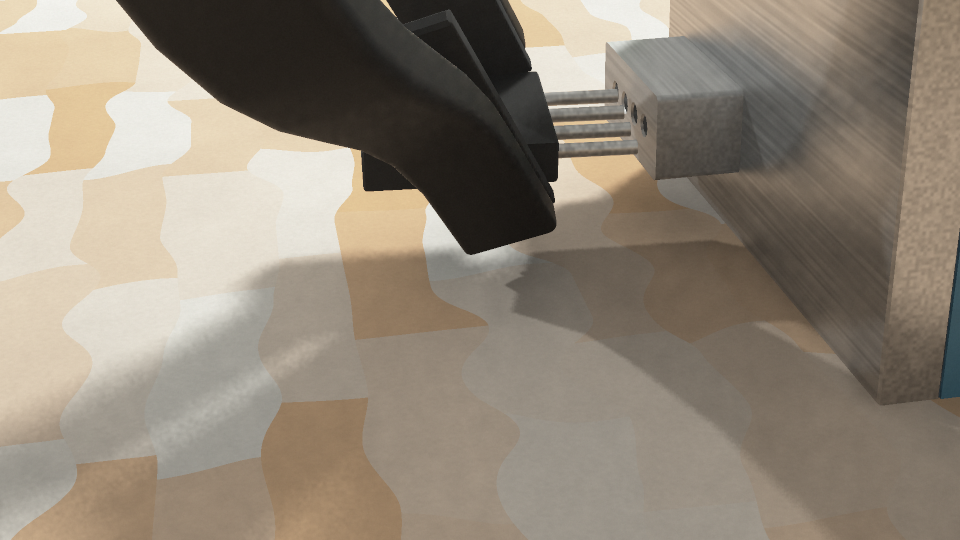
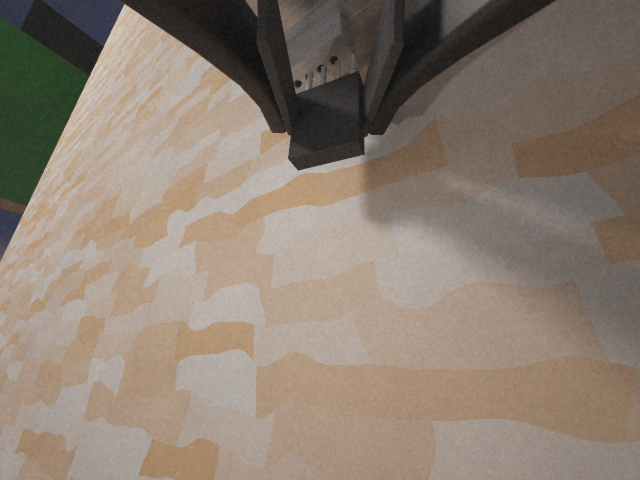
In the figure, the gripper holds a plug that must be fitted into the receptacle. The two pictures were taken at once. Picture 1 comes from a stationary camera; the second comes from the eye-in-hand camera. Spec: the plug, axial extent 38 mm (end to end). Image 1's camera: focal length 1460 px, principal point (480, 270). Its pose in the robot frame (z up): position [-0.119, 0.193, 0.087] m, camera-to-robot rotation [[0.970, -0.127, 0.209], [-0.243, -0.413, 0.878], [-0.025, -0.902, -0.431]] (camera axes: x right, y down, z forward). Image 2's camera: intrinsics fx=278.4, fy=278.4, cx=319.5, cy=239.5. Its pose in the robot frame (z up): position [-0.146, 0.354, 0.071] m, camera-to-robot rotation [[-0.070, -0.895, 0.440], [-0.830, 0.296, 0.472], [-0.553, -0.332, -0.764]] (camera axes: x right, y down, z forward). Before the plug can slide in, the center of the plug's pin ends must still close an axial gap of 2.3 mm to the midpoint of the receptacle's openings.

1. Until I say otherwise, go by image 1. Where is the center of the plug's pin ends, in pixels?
(626, 120)

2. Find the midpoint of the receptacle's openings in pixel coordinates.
(629, 108)

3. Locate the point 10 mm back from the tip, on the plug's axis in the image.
(556, 124)

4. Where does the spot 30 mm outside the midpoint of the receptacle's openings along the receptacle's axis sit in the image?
(426, 125)

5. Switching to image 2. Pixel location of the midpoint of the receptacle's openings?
(315, 73)

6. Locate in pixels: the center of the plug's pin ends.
(330, 65)

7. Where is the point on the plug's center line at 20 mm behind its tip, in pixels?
(328, 110)

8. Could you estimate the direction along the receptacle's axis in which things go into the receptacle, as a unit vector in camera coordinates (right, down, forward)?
[-0.02, -0.91, 0.41]

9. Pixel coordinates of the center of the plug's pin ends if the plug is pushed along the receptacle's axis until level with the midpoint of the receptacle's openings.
(330, 61)

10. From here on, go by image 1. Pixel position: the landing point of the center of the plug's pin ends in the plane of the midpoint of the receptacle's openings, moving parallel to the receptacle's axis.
(641, 119)

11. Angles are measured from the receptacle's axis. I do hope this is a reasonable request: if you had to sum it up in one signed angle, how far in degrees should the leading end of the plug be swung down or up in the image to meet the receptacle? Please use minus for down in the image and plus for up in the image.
+2°

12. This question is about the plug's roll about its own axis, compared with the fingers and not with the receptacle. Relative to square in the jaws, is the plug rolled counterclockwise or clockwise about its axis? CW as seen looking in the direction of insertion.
Counterclockwise

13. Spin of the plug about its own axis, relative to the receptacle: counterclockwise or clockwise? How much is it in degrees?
9 deg clockwise

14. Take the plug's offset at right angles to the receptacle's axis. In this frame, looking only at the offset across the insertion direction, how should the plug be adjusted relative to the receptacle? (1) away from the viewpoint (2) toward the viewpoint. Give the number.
1

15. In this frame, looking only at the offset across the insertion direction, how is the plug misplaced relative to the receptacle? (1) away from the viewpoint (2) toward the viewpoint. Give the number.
2

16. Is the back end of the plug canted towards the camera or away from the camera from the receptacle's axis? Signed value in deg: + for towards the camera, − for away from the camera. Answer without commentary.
-4

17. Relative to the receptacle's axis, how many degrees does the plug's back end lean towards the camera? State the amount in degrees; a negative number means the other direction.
-4
